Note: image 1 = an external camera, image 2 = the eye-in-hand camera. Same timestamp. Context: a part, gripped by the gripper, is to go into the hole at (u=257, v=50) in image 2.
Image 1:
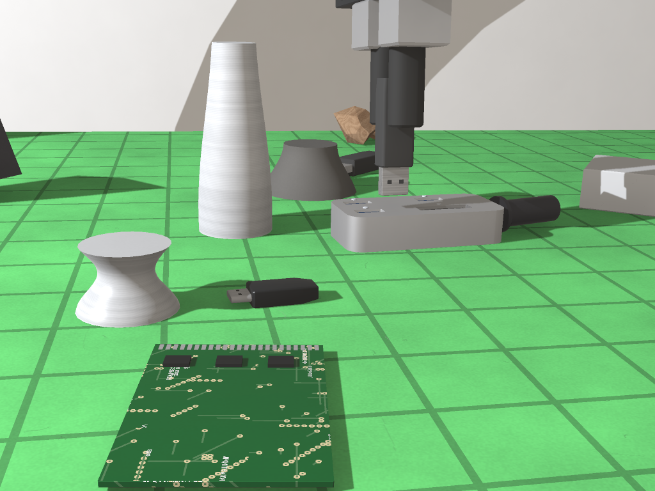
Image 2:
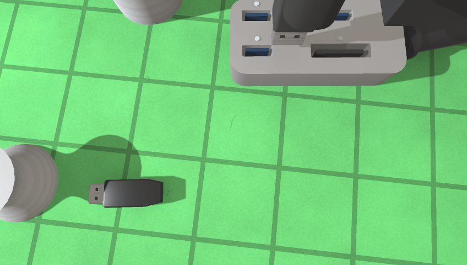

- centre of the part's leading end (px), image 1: (393, 194)
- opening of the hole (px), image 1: (369, 210)
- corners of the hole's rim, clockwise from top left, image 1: (353, 210), (381, 208), (385, 211), (357, 213)
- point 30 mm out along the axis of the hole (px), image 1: (372, 139)
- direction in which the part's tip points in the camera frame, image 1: [0.00, 0.98, 0.20]
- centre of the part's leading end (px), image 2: (286, 40)
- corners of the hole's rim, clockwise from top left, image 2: (242, 45), (272, 45), (272, 56), (242, 56)
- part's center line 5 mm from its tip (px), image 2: (289, 32)
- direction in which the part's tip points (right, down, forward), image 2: [0.00, 0.26, 0.97]
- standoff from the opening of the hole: 6.3 mm
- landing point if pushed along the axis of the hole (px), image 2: (283, 47)
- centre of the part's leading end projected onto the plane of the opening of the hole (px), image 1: (392, 209)
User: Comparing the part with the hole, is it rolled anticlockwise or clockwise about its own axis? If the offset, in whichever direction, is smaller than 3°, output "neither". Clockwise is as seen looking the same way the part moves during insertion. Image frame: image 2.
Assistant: neither
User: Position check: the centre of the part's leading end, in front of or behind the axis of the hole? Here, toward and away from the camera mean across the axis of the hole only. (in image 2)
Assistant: behind
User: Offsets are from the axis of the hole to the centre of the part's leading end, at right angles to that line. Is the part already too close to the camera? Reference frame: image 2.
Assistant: No
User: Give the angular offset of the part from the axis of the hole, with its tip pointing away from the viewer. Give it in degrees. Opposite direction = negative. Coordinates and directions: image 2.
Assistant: -5.0
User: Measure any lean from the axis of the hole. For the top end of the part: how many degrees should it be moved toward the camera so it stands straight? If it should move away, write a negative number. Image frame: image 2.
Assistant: +5.0°
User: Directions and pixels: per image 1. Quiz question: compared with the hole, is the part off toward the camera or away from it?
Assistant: Away from it
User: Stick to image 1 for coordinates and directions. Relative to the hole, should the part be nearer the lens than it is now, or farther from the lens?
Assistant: Nearer
